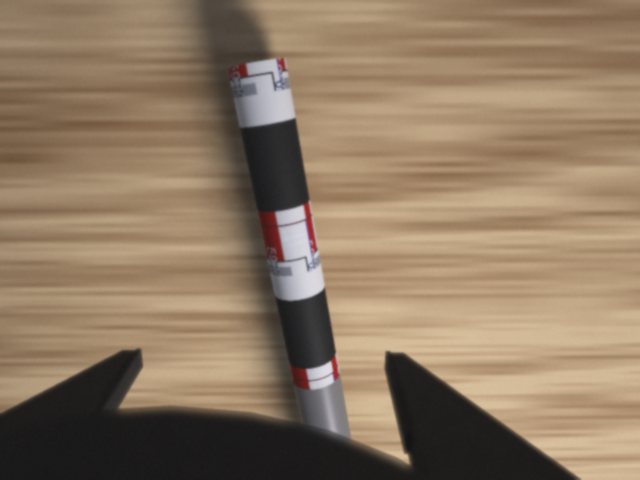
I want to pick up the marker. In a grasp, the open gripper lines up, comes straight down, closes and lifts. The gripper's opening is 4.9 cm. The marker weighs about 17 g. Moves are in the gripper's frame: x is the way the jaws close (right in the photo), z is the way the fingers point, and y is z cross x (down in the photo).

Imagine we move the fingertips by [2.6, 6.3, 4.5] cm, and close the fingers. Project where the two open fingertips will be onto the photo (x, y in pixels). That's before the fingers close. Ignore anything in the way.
[286, 452] and [435, 453]

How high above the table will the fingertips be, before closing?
1.9 cm

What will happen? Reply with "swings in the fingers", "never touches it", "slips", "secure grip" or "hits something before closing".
never touches it

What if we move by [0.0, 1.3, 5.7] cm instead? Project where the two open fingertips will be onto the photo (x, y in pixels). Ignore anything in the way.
[206, 295] and [359, 297]

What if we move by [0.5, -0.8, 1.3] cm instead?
[182, 295] and [403, 298]

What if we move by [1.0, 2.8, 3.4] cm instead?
[229, 377] and [400, 379]

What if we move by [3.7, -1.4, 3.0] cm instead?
[324, 243] and [518, 245]
